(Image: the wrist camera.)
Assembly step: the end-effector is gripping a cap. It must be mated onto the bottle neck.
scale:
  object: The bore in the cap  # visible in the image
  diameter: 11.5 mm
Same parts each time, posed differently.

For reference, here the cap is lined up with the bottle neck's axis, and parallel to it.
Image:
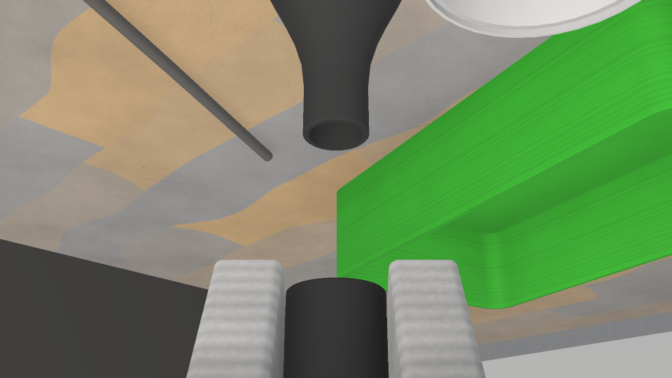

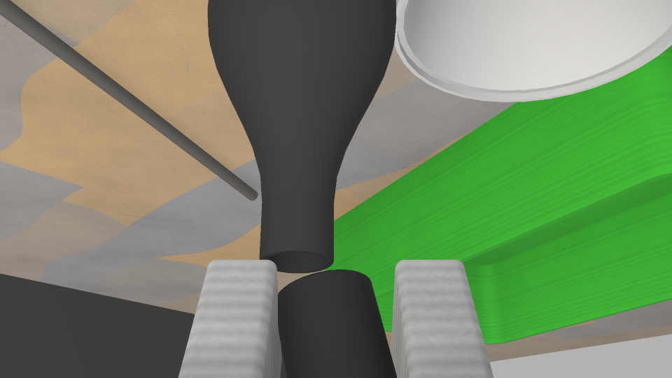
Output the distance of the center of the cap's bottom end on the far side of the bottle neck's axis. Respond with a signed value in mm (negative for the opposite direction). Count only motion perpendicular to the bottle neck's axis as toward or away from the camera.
3
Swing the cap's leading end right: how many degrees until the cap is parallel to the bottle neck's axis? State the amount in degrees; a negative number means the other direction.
12
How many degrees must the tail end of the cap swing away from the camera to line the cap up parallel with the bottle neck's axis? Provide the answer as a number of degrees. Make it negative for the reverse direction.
10
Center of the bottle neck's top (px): [296, 262]
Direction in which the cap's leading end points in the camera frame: [-0.21, -0.82, 0.54]

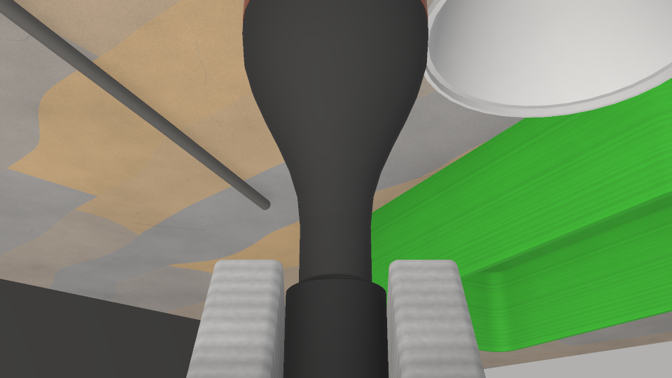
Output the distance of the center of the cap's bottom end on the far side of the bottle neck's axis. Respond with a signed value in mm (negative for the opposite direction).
0
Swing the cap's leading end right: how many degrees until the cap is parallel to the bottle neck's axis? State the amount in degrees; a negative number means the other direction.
0
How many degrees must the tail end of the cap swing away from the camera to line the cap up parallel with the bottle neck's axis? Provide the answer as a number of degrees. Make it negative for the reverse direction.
0
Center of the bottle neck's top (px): [335, 285]
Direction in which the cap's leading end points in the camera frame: [0.00, -0.91, 0.42]

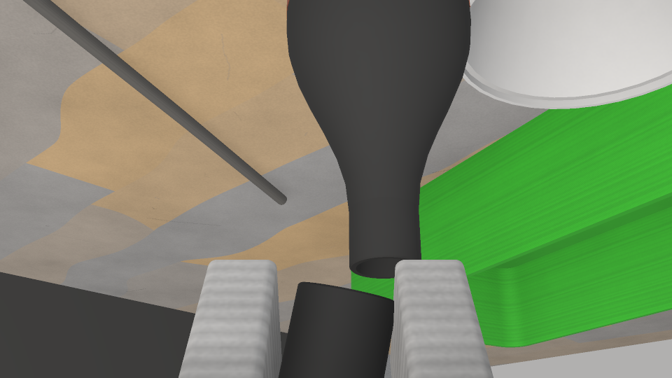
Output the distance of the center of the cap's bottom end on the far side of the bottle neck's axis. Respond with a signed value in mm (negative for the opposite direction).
-1
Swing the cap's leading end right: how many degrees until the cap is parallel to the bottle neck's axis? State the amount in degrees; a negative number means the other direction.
-12
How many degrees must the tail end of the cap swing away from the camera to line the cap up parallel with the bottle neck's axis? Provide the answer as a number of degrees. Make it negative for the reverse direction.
-11
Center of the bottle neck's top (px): [385, 268]
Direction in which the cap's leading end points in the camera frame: [0.20, -0.96, 0.22]

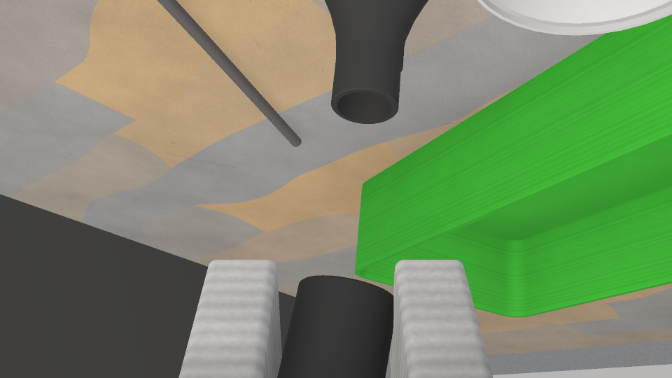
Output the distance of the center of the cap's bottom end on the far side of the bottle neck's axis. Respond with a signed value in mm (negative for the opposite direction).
4
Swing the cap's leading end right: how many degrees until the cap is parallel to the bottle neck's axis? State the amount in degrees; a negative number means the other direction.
-6
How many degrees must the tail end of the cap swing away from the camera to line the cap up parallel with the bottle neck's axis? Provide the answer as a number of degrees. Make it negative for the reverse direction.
0
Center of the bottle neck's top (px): [364, 107]
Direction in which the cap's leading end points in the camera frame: [0.20, -0.89, 0.41]

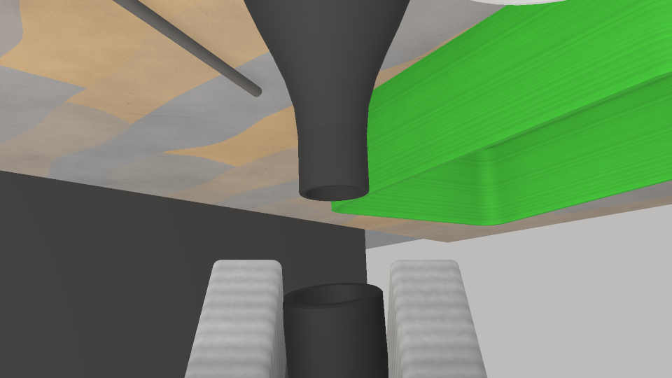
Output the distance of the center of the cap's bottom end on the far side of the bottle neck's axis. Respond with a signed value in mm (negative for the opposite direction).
-3
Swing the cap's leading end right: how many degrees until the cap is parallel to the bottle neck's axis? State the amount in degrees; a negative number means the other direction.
3
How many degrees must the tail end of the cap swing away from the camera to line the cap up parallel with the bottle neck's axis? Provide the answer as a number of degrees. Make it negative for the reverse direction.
-18
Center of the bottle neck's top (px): [334, 193]
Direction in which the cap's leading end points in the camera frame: [-0.08, -0.99, -0.07]

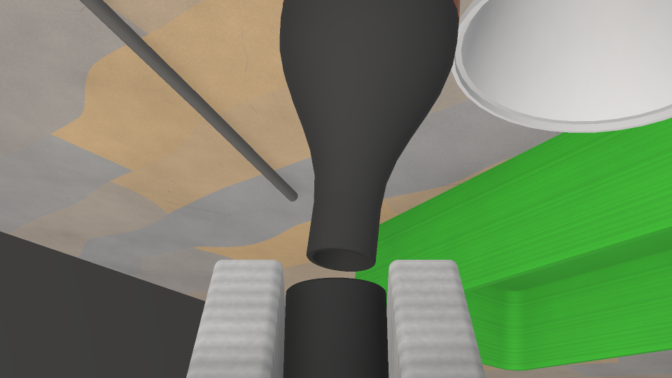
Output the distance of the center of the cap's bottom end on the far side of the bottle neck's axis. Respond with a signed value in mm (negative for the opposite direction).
-3
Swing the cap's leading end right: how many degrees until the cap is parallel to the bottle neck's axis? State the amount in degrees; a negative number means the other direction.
7
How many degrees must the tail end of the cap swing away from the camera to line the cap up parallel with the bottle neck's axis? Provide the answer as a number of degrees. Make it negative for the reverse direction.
0
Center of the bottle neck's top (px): [340, 260]
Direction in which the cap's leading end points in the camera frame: [0.00, -0.91, 0.42]

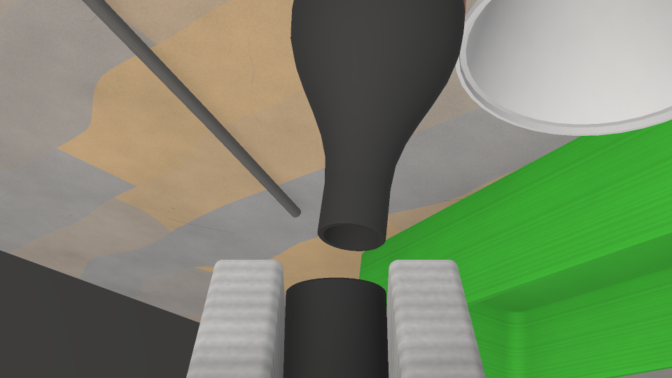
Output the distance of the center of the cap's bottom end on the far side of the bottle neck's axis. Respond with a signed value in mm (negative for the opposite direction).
-3
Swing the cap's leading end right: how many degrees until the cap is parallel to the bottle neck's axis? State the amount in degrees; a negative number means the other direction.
7
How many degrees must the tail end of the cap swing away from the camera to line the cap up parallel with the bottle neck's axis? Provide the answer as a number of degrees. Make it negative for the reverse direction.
-3
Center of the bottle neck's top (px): [351, 237]
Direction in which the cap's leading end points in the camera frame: [0.00, -0.91, 0.42]
